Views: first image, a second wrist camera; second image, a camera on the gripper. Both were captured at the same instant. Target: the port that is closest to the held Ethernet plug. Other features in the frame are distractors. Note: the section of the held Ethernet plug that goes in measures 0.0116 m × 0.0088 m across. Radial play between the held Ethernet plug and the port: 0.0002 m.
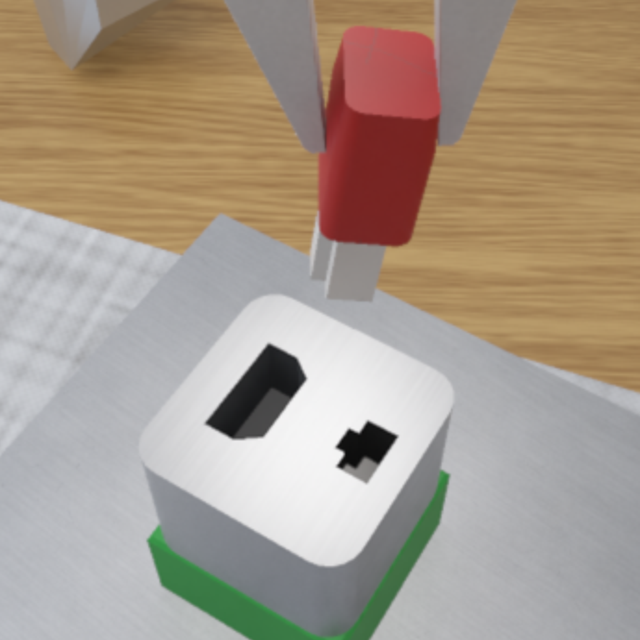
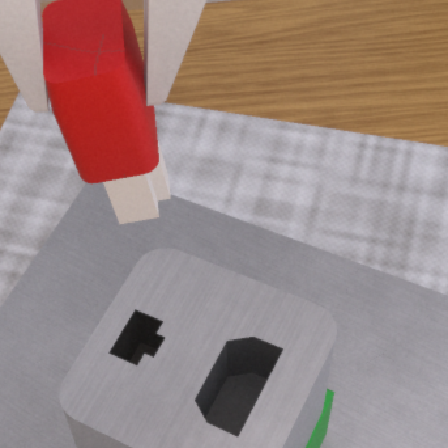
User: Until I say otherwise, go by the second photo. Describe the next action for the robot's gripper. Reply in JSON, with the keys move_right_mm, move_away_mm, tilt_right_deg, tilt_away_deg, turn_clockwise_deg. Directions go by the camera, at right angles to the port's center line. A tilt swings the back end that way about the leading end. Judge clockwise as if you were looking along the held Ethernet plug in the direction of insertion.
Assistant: {"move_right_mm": -4.6, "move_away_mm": 1.9, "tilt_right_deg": 7, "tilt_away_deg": 1, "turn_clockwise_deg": 32}

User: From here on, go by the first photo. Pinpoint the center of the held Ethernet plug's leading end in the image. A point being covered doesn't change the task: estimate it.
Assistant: [348, 270]

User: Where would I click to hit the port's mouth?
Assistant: [367, 451]

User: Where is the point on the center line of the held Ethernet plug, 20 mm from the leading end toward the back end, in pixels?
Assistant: [369, 172]

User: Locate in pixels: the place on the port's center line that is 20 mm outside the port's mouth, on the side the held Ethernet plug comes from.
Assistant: [371, 393]

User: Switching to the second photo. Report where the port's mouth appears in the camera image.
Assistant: [136, 337]

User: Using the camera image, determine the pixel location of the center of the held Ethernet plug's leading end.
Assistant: [137, 193]

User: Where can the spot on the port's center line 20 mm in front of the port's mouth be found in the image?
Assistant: [127, 287]

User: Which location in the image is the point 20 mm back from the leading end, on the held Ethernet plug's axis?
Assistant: [110, 115]

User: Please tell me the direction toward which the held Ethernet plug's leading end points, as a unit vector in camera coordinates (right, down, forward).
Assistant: [0.25, 0.50, 0.83]

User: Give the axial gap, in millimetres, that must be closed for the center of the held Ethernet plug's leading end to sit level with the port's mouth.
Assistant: 51.2 mm

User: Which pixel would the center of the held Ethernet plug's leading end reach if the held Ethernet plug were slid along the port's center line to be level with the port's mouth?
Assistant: [158, 341]

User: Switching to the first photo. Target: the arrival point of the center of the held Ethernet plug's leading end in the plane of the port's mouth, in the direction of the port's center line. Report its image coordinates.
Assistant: [341, 444]

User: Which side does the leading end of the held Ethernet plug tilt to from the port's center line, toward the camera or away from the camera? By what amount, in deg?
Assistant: 2° toward
